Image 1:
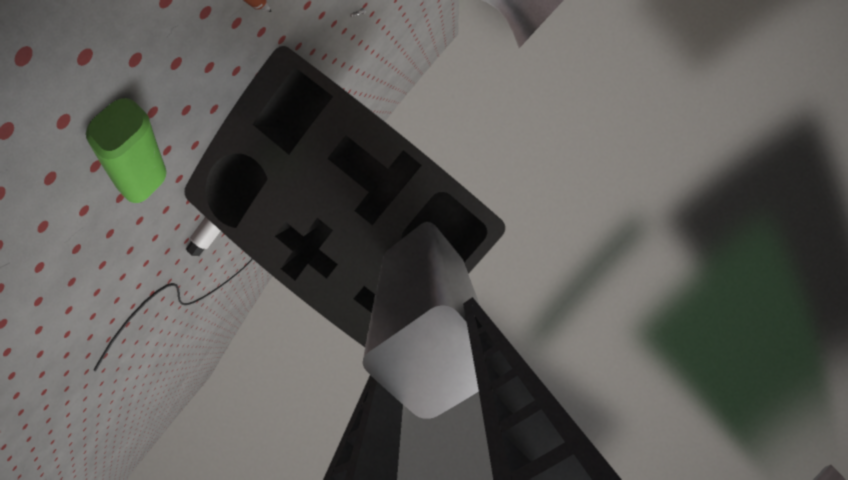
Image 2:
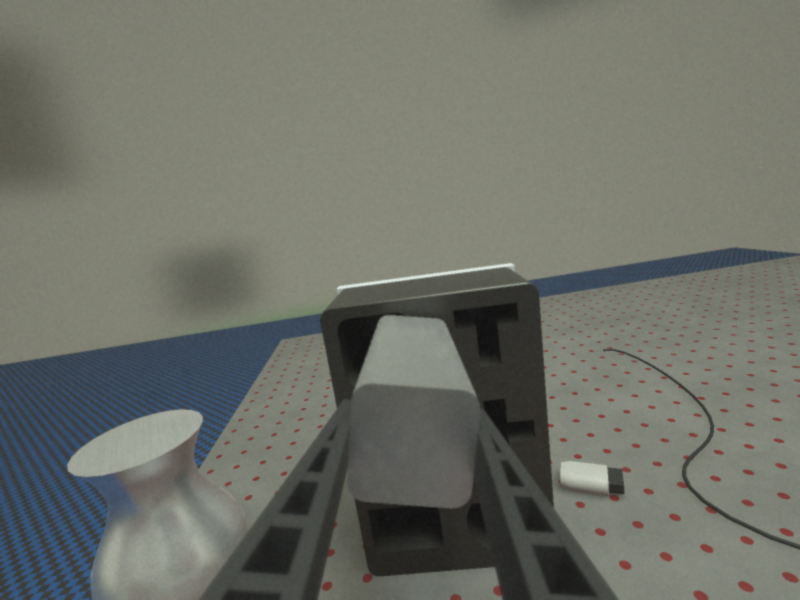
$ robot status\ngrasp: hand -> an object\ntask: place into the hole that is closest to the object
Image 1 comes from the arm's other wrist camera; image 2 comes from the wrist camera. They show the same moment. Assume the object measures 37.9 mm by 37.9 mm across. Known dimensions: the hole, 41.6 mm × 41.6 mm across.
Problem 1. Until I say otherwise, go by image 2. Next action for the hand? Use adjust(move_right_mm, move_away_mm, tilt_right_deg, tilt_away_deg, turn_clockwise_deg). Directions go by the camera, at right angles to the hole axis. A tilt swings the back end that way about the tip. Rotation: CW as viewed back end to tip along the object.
adjust(-18.7, 5.5, 0, 5, -12)

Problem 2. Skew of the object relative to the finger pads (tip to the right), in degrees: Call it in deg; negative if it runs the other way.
0
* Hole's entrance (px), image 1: (444, 235)
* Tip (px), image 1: (423, 261)
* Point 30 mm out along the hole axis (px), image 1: (447, 246)
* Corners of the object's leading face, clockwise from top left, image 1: (378, 257), (429, 218), (467, 265), (418, 301)
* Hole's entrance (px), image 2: (376, 350)
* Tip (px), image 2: (410, 350)
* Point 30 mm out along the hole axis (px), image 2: (371, 371)
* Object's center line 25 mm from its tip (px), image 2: (410, 364)
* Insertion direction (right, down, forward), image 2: [0.04, -0.23, 0.97]
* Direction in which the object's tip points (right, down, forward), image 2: [0.02, -0.15, 0.99]
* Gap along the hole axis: 0.006 m
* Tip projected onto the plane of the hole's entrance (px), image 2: (410, 346)
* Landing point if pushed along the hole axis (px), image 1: (423, 258)
